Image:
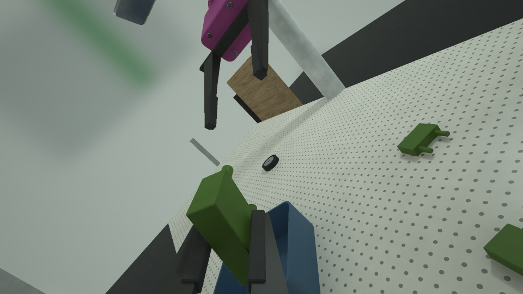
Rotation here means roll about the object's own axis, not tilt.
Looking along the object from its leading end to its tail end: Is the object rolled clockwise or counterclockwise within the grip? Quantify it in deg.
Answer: 26.3° clockwise
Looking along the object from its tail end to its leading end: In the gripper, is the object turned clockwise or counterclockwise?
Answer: counterclockwise
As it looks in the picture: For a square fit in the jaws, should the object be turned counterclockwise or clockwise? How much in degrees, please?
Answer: 26.3° clockwise
